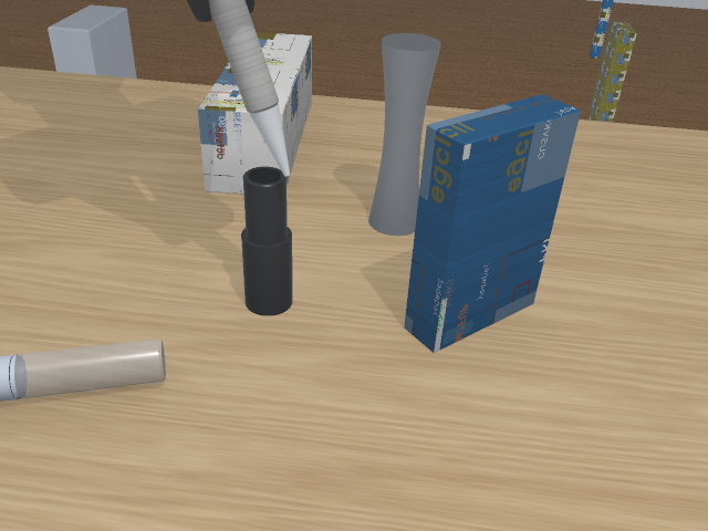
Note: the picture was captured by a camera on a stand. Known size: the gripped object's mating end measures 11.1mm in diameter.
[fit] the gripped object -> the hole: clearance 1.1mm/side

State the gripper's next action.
Swing the gripped object's back end 18 degrees right and 11 degrees to the near side, pivoting on its leading end. Move the gripped object 9 mm left and 12 mm to the far side. Then slide it straight in.
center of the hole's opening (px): (264, 175)
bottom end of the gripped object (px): (287, 175)
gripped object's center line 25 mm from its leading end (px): (264, 111)
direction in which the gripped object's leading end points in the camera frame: [0.28, 0.86, 0.42]
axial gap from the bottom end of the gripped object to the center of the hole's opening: 6 mm
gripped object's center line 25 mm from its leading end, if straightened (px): (286, 111)
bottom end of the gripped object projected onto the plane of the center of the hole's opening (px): (287, 189)
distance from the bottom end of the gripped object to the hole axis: 15 mm
